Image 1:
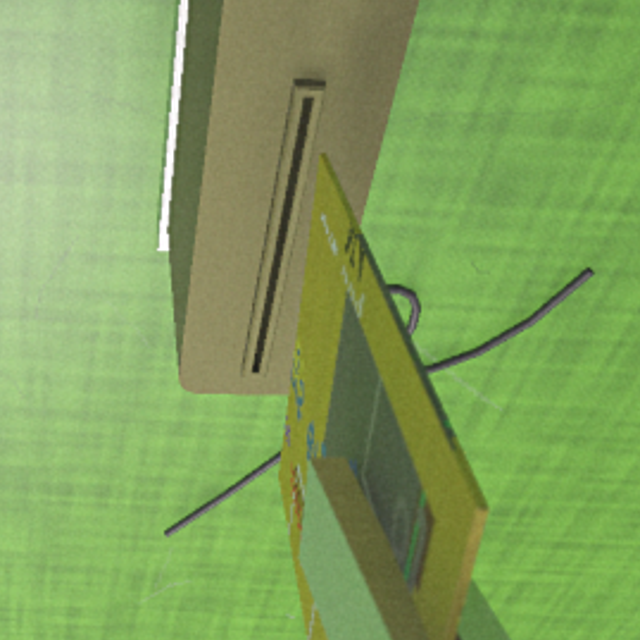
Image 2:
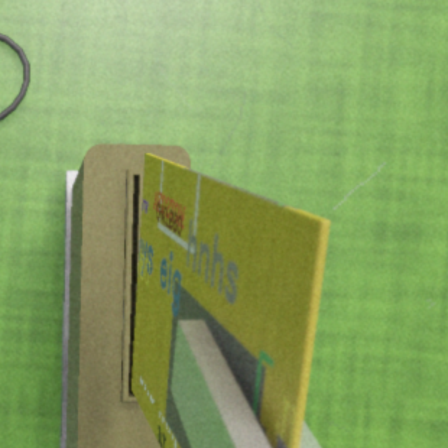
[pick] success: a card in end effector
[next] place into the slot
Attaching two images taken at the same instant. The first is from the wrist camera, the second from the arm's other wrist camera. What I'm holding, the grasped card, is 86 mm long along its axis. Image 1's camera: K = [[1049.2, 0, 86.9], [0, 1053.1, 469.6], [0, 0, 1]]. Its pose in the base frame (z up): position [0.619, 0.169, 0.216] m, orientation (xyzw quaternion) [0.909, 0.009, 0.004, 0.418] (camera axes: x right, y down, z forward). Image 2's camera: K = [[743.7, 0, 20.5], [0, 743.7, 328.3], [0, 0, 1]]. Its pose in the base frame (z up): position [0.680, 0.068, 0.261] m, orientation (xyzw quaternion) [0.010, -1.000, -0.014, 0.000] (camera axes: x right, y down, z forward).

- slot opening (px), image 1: (279, 251)
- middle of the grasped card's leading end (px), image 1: (299, 329)
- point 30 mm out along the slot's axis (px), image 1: (303, 381)
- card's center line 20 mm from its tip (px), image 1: (316, 392)
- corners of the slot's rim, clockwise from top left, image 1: (303, 103), (313, 103), (260, 369), (252, 369)
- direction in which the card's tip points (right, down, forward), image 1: [0.05, -0.55, 0.84]
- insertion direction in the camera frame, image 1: [0.00, -0.76, 0.65]
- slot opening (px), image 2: (134, 286)
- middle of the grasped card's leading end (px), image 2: (139, 276)
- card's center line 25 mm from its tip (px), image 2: (166, 308)
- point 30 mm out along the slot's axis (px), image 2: (156, 281)
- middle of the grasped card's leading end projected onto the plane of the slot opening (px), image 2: (128, 279)
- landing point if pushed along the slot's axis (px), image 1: (286, 259)

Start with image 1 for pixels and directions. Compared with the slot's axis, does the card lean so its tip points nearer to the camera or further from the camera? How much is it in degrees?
16° further

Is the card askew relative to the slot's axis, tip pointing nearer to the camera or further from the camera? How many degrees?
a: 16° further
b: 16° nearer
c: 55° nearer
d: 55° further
a

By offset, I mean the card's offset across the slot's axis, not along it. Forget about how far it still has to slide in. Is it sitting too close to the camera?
No

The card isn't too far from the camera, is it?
Yes, it is.

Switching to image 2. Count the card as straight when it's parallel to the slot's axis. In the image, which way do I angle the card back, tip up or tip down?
Tip down

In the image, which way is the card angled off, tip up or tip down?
Tip up

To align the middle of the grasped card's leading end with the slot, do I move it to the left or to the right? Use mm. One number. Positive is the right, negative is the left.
1.4

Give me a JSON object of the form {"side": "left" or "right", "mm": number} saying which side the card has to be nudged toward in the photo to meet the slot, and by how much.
{"side": "right", "mm": 1.4}
